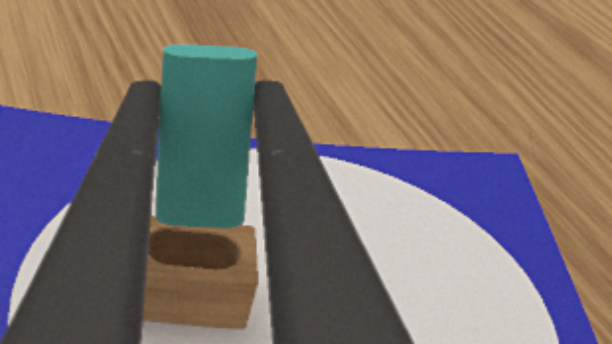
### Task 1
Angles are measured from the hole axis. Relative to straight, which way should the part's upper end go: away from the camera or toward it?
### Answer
Its upper end should go toward the camera.
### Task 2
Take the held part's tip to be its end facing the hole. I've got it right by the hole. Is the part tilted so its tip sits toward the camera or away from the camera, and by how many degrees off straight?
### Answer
Tip toward the camera, 18°
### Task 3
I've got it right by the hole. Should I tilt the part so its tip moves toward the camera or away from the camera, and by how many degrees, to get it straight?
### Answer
Tip away from the camera, 18°
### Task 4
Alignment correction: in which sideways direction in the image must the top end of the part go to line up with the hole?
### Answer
Right
